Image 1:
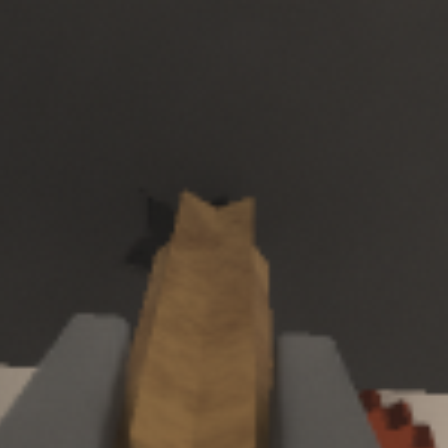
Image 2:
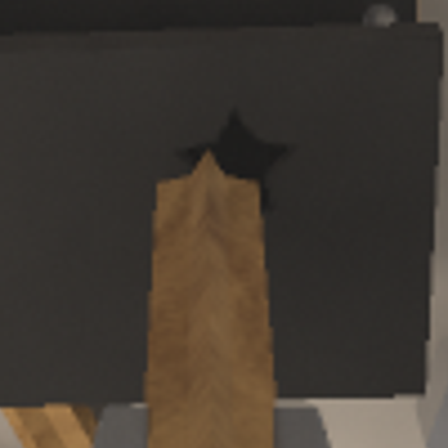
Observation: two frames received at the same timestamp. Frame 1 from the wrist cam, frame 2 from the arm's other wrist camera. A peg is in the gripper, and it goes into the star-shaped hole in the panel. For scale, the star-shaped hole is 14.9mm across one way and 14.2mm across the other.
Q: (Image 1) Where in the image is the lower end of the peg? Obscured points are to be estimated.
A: (214, 239)
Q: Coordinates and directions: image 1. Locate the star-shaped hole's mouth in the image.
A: (181, 249)
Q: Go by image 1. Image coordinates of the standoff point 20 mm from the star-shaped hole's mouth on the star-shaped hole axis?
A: (172, 304)
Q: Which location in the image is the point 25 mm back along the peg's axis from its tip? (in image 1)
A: (207, 297)
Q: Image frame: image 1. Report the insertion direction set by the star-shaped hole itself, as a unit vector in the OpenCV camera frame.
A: [0.00, -0.40, 0.92]
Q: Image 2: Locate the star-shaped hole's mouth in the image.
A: (236, 167)
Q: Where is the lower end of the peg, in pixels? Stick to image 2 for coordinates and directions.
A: (207, 195)
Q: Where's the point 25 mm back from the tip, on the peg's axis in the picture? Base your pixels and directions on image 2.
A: (208, 289)
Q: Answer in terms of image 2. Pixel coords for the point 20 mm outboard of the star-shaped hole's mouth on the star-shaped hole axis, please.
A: (239, 228)
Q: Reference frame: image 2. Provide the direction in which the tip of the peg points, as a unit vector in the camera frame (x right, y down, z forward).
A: [0.00, -0.52, 0.85]
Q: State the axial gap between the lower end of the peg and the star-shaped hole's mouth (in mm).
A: 3.4
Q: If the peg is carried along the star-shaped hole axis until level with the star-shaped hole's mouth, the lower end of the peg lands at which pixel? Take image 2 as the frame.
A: (207, 185)
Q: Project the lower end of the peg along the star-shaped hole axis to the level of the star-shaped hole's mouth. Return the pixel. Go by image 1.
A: (214, 231)
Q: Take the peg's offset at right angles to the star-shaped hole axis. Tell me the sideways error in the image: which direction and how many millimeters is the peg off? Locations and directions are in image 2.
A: Left, 4.0 mm
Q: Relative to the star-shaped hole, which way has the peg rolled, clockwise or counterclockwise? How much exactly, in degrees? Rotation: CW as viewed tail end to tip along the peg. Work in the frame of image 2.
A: 1.8 deg clockwise
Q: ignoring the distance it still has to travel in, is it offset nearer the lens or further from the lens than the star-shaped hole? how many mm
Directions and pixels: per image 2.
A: further from the lens, 2.6 mm
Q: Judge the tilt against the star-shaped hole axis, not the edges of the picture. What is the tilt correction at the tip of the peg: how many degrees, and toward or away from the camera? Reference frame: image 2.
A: 3.6° away from the camera
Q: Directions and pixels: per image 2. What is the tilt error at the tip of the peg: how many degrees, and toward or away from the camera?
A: 3.6° toward the camera
